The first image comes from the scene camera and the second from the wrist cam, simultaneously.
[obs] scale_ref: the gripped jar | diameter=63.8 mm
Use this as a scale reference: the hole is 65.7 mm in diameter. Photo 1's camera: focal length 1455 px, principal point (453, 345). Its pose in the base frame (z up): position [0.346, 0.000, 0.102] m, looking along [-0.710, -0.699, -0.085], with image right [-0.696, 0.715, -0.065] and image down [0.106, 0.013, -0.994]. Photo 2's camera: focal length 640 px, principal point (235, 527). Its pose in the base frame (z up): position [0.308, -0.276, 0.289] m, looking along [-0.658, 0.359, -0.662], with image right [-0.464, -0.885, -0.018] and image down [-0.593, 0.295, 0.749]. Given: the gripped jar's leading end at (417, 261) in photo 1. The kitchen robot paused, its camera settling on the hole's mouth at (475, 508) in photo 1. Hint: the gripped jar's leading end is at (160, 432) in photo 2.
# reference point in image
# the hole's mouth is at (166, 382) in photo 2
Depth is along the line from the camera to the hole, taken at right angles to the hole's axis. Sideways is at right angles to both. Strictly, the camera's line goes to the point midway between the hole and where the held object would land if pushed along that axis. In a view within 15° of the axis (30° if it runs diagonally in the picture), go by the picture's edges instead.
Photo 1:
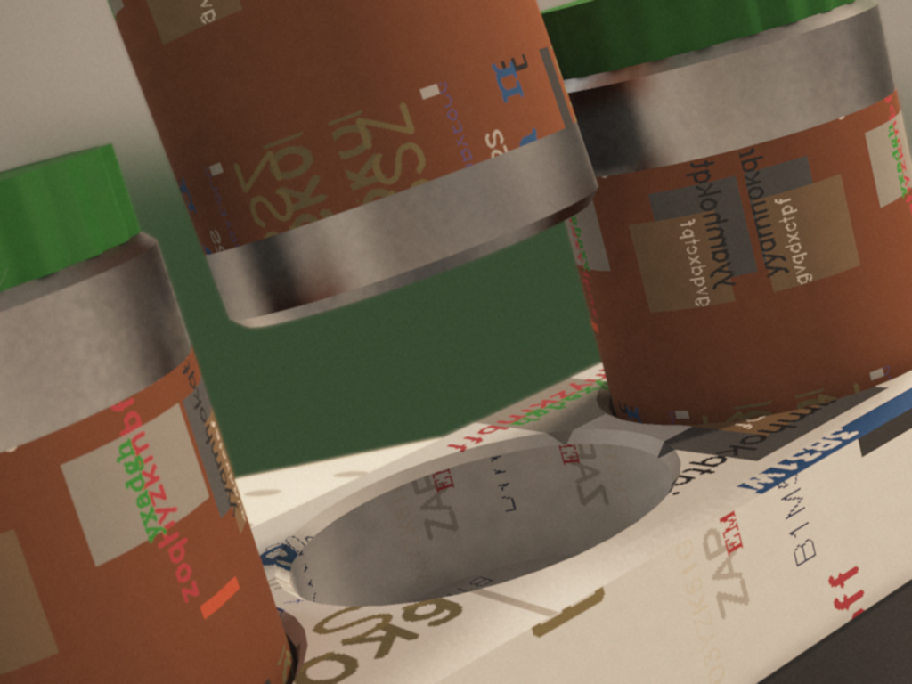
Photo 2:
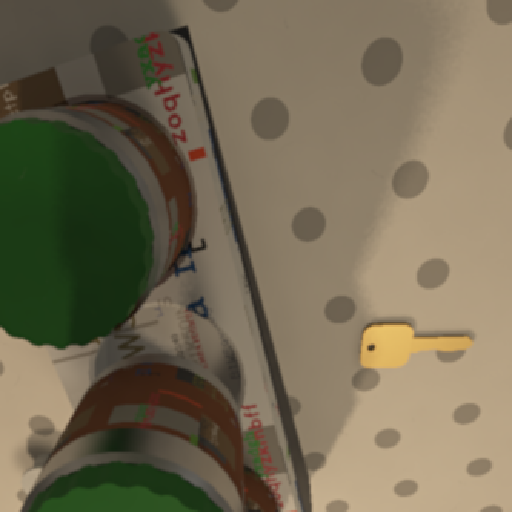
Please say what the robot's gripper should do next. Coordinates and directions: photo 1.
Swing the gripped jar's rear end 4° to the right and 4° toward the viewer, pivoting on its leading end. Move the gripped jar 1.9 mm to the left and 5.4 mm toward the viewer. Then guide it straight in.
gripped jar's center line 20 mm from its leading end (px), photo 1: (375, 145)
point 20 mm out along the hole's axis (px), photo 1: (443, 396)
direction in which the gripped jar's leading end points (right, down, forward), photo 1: [0.33, 0.93, 0.15]
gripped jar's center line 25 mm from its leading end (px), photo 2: (154, 461)
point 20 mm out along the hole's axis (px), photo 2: (158, 401)
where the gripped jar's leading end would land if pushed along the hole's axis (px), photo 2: (177, 390)
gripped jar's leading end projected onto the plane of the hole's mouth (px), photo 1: (483, 495)
